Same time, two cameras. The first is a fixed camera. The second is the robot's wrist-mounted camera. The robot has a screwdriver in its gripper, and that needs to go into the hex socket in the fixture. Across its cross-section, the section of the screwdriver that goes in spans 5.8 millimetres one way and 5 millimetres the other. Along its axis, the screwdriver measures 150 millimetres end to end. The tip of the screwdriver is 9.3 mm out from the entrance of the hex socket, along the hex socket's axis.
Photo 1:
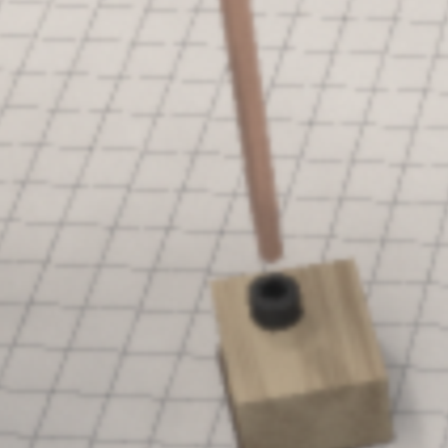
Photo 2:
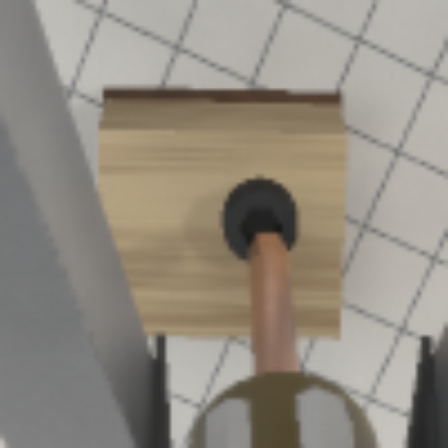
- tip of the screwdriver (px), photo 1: (271, 255)
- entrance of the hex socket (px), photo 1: (273, 289)
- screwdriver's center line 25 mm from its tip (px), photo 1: (258, 166)
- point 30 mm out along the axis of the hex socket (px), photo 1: (258, 185)
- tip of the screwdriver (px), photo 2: (267, 250)
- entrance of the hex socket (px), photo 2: (260, 228)
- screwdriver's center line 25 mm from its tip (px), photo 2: (271, 304)
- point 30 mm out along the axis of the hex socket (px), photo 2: (264, 290)
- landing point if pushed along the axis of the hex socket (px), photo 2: (266, 232)
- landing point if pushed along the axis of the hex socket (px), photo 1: (275, 286)

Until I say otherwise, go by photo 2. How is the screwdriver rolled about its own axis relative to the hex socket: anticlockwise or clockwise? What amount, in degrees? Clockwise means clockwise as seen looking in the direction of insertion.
anticlockwise, 1 degree

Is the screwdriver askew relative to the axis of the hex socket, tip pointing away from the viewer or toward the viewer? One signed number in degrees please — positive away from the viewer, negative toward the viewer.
0

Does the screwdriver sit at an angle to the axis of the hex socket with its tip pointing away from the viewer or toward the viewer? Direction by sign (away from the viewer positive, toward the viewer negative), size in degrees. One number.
0

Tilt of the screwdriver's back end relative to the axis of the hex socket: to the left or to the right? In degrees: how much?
0 degrees

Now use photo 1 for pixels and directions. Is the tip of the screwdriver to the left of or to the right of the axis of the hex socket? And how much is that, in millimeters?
right, 0.5 mm
